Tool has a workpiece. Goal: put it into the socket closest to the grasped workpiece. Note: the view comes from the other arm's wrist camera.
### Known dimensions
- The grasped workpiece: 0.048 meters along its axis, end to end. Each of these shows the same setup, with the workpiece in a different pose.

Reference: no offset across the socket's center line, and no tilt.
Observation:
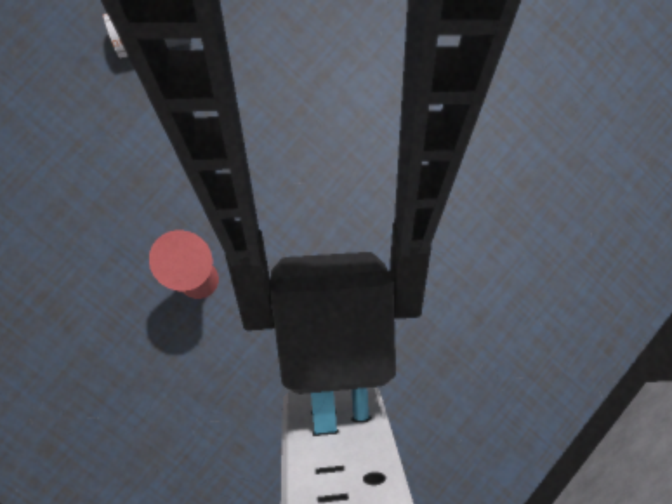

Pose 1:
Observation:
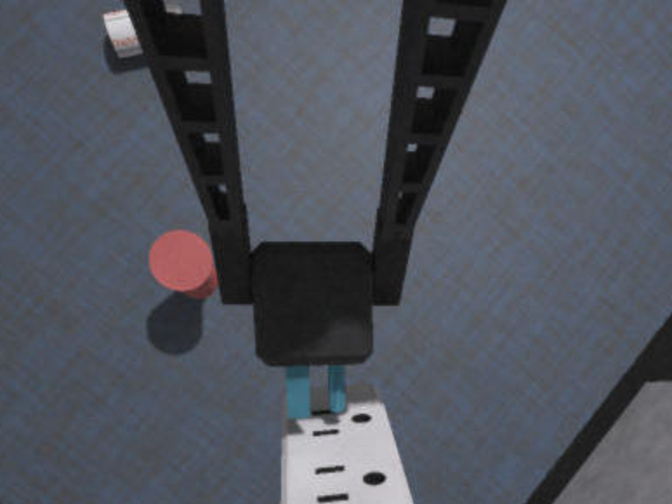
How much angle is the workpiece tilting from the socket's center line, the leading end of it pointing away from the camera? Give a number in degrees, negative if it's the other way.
-15
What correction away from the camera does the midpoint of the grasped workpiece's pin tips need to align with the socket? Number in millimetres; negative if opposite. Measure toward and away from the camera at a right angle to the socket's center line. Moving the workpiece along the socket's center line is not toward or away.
4
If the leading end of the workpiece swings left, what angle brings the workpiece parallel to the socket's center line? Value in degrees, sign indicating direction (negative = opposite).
-3
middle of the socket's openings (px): [341, 420]
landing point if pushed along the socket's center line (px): [318, 428]

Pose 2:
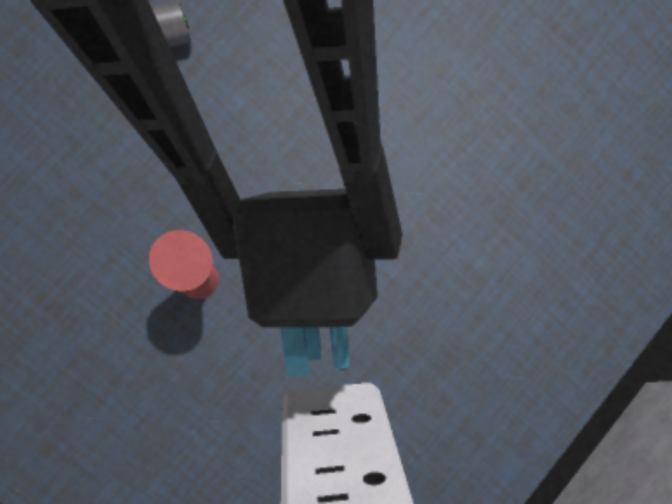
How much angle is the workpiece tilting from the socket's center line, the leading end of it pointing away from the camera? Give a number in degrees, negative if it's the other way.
-4
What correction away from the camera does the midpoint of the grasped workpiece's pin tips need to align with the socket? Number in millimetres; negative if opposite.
1
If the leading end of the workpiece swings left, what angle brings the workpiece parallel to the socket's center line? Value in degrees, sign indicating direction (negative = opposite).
1
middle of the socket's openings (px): [341, 420]
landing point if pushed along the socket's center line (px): [327, 422]
